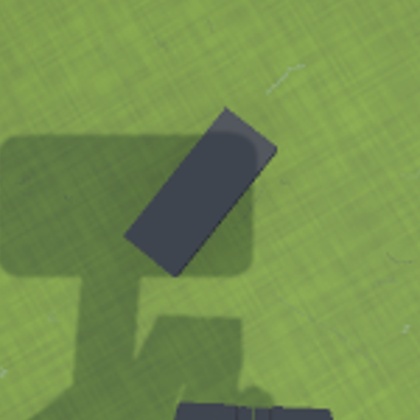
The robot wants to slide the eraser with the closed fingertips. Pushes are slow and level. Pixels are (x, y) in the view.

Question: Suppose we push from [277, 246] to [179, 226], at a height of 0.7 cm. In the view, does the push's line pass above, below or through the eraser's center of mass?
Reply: Below it

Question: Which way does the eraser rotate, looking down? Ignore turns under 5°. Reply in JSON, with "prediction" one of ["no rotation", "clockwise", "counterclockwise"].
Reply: {"prediction": "clockwise"}
